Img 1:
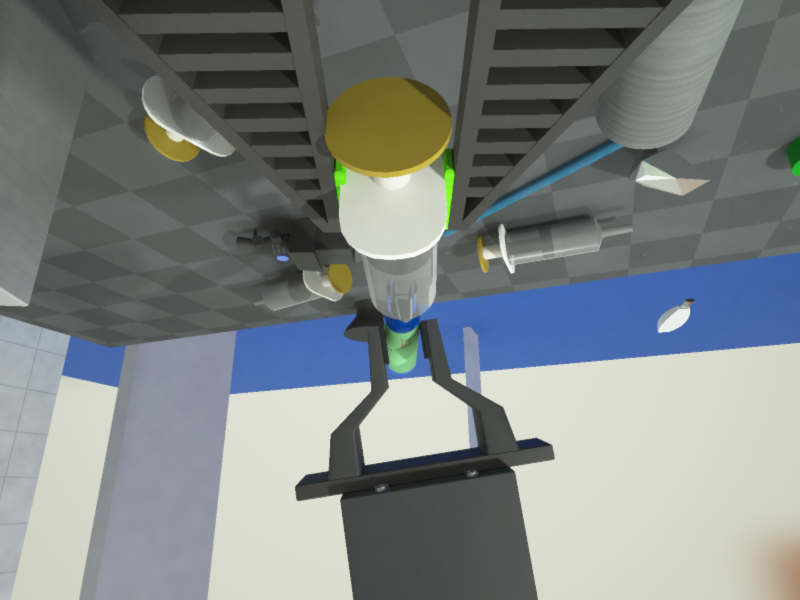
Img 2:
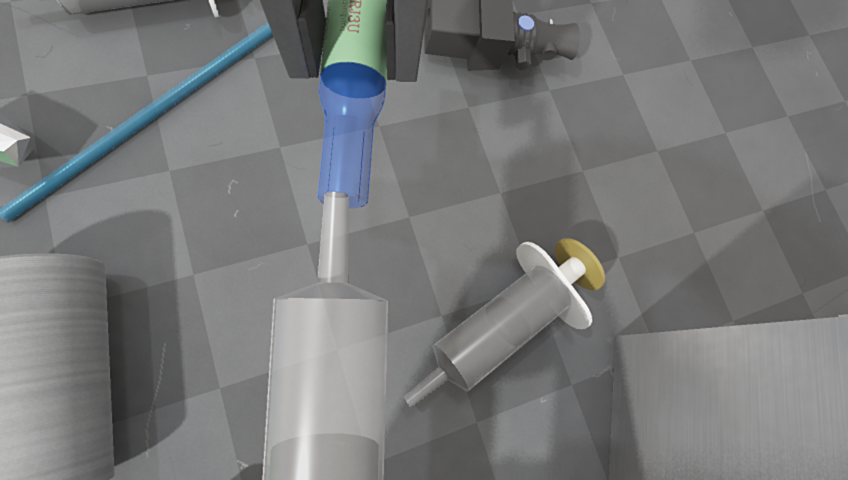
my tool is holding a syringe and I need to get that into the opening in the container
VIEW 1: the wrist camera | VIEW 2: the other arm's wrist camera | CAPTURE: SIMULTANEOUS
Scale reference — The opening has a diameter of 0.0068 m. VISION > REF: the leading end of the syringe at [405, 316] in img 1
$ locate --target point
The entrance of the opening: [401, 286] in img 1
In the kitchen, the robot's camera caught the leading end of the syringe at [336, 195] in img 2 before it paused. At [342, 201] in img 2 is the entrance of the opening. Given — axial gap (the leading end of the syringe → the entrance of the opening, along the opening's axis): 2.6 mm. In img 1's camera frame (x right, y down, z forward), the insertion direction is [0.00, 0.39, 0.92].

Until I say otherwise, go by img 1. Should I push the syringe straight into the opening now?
No. Tilt the syringe's tail end 3° right and 4° to the near side, pivoting on its tip. Move the syringe 1.3 mm left and 12.1 mm to the far side. Then guide it straight in.
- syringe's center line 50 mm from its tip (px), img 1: [397, 233]
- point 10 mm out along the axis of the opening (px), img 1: [401, 274]
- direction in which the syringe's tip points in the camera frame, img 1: [0.05, 0.45, 0.89]
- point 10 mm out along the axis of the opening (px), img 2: [338, 247]
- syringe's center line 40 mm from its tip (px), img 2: [327, 418]
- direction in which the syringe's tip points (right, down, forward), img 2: [0.01, -0.99, 0.15]
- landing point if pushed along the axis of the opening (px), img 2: [337, 182]
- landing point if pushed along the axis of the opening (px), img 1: [405, 319]
